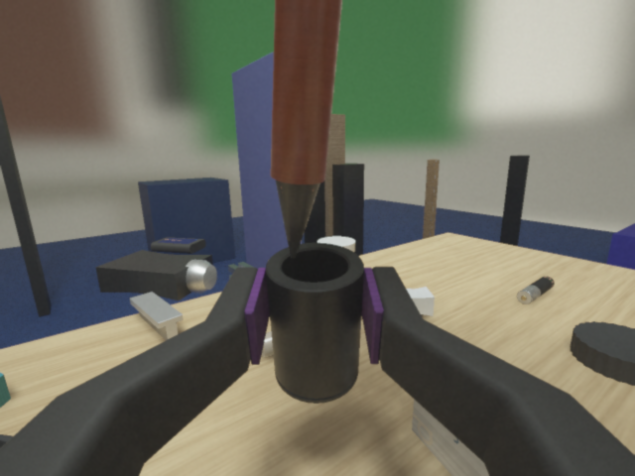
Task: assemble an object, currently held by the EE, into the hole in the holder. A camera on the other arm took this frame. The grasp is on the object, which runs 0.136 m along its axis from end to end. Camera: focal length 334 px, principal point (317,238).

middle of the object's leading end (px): (293,257)
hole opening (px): (314,263)
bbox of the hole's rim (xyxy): [281, 248, 348, 281]
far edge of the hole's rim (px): (313,248)
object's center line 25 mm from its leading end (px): (298,173)
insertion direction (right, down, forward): [0.01, 0.91, 0.42]
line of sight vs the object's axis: 62°
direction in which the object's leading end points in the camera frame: [-0.08, 0.90, 0.42]
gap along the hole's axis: 0.9 mm
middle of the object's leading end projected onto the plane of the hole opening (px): (293,260)
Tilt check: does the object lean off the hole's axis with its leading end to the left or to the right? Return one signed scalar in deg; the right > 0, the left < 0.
-5
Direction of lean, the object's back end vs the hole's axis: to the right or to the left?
right
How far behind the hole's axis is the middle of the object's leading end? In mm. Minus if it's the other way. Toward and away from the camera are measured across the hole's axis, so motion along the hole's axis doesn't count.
2.3
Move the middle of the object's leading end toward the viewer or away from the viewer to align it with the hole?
toward
